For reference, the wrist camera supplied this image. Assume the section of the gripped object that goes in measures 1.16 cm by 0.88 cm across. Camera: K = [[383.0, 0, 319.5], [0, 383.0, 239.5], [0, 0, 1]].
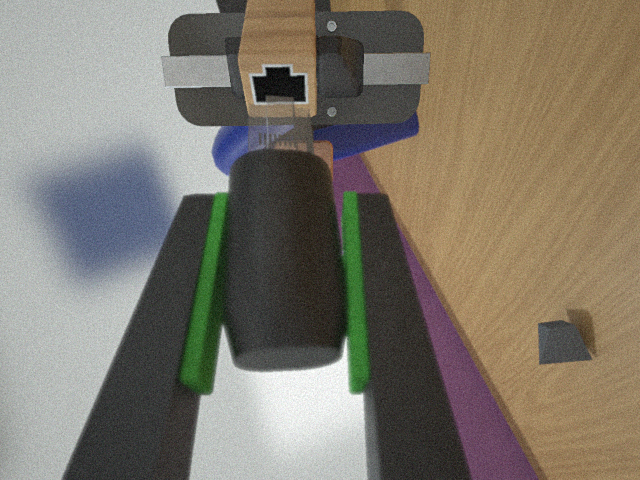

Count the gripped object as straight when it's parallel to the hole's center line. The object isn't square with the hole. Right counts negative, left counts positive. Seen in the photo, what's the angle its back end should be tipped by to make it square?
4.0°
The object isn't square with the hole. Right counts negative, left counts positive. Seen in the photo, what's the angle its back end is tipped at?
-4.0°
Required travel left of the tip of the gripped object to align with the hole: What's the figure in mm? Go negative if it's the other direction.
0.1
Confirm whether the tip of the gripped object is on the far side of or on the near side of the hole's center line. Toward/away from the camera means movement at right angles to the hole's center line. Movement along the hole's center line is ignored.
Near side
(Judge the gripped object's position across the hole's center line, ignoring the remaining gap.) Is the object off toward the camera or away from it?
toward
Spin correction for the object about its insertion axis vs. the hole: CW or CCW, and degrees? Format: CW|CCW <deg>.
CCW 9.1
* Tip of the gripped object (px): (278, 119)
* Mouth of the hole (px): (279, 89)
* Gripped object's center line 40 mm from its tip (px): (286, 306)
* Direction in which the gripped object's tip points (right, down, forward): [-0.09, -0.84, 0.54]
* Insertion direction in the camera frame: [-0.02, -0.84, 0.54]
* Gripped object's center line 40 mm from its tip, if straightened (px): (266, 307)
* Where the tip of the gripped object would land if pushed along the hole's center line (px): (281, 63)
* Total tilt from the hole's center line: 4.0°
